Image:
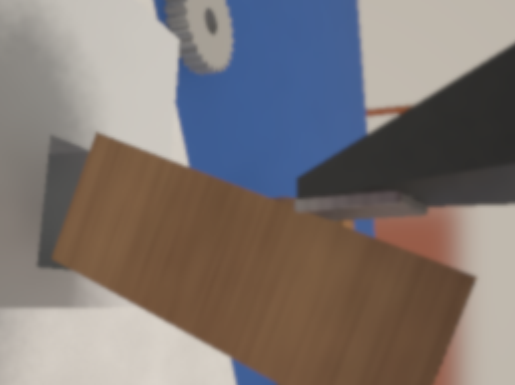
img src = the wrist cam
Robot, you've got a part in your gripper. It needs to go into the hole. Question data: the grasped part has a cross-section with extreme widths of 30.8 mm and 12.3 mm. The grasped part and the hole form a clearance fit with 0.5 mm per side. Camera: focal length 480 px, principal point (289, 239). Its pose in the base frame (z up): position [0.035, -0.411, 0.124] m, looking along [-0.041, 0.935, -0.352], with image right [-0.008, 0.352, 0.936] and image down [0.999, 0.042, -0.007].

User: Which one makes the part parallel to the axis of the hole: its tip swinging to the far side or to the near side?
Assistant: Near side
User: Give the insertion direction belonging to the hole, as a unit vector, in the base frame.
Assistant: [0.00, 0.00, -1.00]
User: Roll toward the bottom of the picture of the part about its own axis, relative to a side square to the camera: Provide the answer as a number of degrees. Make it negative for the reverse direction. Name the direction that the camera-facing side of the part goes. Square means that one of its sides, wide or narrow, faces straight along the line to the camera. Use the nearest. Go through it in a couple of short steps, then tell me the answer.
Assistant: Across its tip, its midline runs from (72, 259) to (115, 139)
Square to the camera, that would run from (64, 258) to (122, 143)
So it's rolled about 9° toward the bottom of the picture
Final answer: 9
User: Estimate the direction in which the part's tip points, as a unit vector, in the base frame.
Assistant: [-0.36, 0.04, -0.93]
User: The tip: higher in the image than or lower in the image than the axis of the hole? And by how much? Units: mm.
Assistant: 0.9 mm higher
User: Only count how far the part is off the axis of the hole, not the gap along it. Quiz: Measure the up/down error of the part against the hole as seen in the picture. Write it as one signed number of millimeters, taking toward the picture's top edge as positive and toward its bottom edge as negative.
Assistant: +0.9 mm
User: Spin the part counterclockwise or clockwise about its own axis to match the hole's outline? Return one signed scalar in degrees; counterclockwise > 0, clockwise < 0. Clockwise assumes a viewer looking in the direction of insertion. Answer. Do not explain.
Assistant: -3
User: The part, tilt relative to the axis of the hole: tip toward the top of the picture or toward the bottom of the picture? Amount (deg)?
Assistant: 21° up
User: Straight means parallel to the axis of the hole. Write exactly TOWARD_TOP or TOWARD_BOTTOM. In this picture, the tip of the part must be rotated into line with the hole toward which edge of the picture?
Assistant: TOWARD_BOTTOM
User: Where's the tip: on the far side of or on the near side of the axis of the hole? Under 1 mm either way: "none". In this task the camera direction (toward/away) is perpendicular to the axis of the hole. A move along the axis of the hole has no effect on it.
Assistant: none
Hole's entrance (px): (65, 205)
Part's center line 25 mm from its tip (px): (173, 236)
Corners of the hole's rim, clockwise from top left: (50, 134), (91, 150), (80, 271), (36, 267)
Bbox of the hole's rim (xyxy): [36, 134, 91, 271]
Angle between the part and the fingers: 24°
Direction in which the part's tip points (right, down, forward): [-0.85, -0.35, 0.38]
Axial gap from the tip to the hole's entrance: 9.2 mm
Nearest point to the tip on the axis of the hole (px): (95, 204)
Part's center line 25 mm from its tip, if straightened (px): (183, 196)
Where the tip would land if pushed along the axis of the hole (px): (64, 201)
